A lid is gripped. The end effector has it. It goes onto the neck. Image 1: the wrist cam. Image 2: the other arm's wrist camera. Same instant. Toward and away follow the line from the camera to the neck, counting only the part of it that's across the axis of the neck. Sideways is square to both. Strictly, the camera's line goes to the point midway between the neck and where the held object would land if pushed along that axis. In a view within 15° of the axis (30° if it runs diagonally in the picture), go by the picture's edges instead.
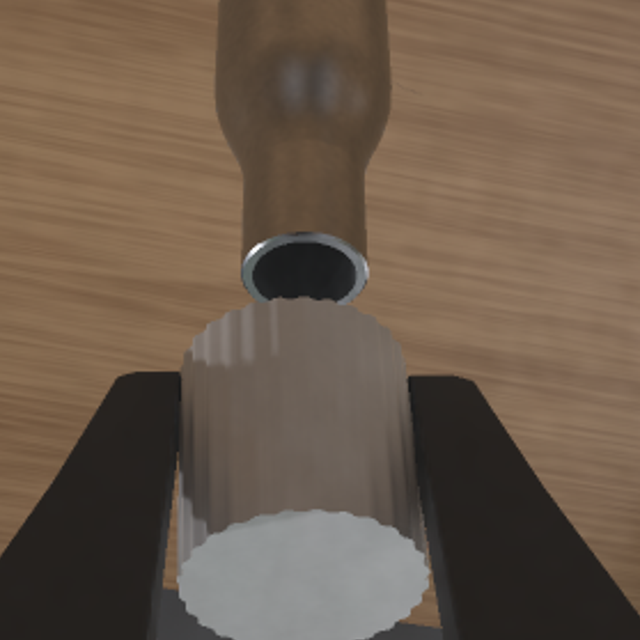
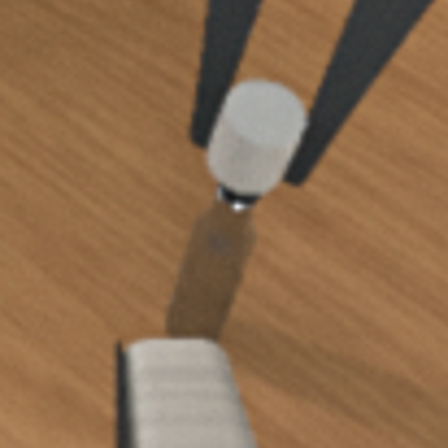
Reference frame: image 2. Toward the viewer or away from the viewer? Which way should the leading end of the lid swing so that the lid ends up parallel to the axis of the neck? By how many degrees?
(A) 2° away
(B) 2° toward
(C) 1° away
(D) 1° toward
A

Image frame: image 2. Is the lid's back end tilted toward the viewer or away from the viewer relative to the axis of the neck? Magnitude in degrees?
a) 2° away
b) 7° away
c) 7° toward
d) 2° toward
a

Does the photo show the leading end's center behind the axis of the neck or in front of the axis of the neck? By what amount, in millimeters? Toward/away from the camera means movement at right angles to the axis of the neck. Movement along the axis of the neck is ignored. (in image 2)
behind, 1 mm

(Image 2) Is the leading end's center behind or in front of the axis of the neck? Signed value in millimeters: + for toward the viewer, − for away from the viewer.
-1

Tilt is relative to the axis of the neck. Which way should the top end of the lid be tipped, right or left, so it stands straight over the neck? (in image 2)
It should be tipped left.

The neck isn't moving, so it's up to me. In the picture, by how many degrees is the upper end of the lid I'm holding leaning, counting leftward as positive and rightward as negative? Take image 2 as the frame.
-2°
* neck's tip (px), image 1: (304, 276)
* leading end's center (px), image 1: (292, 372)
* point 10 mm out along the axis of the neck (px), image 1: (305, 377)
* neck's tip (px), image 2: (240, 188)
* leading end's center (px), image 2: (244, 161)
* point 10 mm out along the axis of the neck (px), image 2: (248, 164)
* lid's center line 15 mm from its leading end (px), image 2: (261, 121)
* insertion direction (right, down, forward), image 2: [-0.04, 0.60, 0.80]
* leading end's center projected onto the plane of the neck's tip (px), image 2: (236, 185)
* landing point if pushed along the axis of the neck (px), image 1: (292, 271)

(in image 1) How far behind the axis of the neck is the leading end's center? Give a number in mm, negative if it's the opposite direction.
-1
